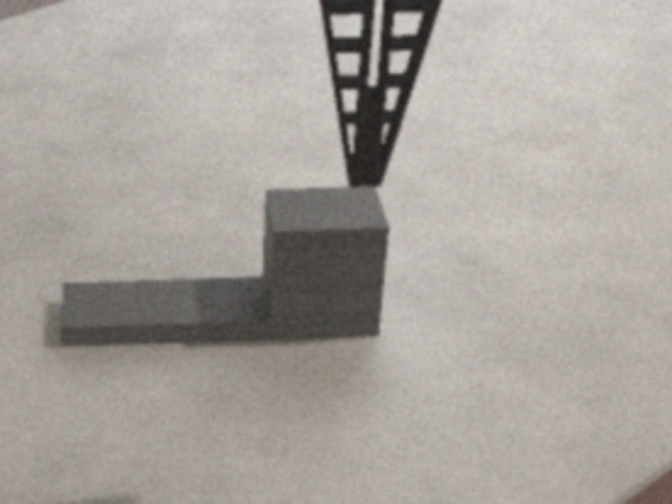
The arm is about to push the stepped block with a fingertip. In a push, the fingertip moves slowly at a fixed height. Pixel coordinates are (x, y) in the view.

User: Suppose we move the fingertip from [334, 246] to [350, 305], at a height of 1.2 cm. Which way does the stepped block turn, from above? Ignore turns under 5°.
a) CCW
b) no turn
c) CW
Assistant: c
